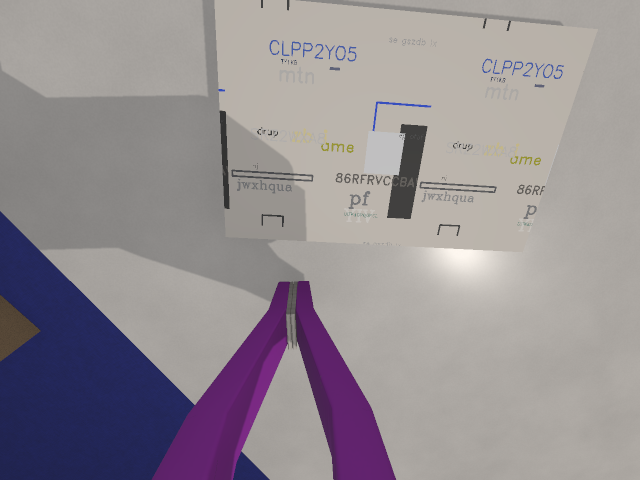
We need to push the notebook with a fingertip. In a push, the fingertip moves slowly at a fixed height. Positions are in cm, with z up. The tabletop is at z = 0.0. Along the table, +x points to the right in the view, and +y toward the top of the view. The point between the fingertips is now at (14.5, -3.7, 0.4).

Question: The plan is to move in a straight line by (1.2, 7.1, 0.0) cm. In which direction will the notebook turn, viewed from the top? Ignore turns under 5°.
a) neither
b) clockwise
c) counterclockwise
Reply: b
